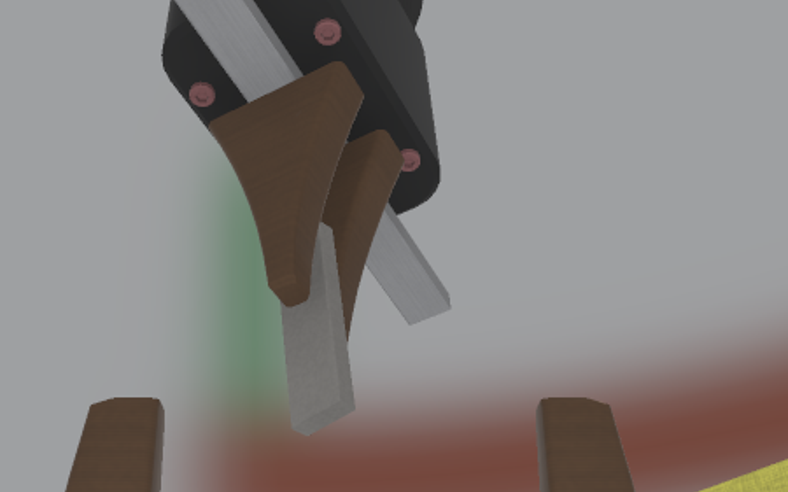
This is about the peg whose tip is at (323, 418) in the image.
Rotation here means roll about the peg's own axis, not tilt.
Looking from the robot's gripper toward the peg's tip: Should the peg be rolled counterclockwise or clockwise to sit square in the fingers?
counterclockwise

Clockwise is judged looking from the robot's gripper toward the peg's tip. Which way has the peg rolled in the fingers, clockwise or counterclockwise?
clockwise
